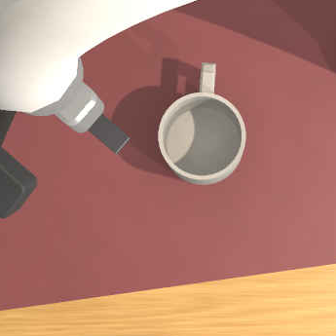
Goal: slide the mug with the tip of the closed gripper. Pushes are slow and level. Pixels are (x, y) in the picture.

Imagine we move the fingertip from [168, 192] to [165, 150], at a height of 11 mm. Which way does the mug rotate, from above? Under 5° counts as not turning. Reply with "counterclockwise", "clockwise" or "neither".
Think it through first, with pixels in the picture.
In the picture, it goes mostly up.
The center of mass is at [203, 134].
The push's line passes left of the center of mass.
Pushing up, left of the center of mass, turns it clockwise.
Answer: clockwise
